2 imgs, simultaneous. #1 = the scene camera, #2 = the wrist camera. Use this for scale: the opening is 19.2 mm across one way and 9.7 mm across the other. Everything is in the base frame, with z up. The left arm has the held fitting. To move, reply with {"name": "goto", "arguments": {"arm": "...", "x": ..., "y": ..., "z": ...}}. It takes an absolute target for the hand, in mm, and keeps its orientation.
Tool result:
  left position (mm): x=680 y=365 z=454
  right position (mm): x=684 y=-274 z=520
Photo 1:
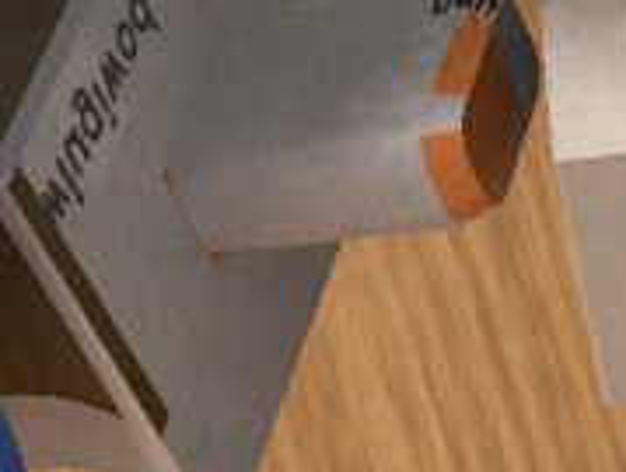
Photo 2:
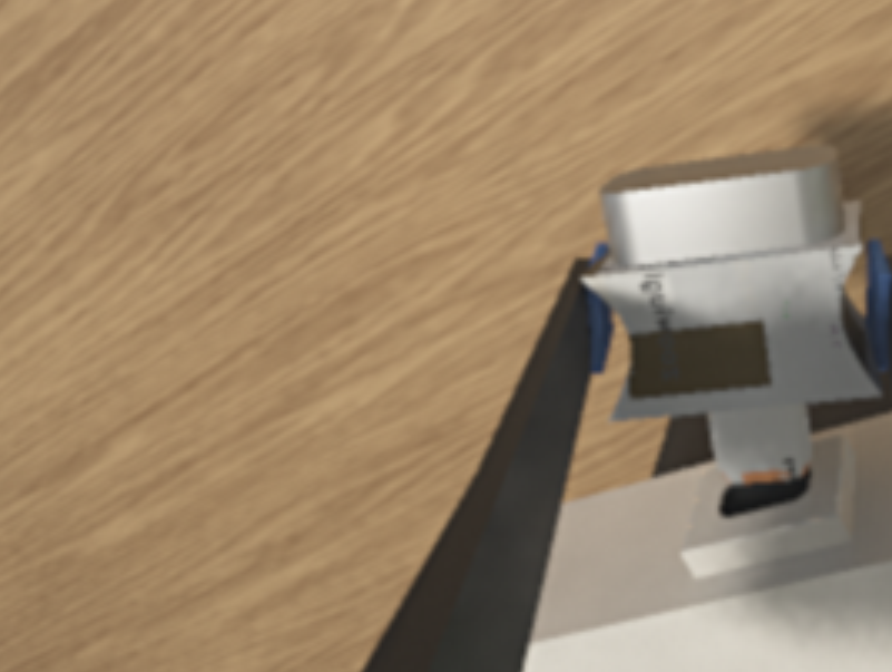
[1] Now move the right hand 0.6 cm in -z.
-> {"name": "goto", "arguments": {"arm": "right", "x": 684, "y": -274, "z": 514}}
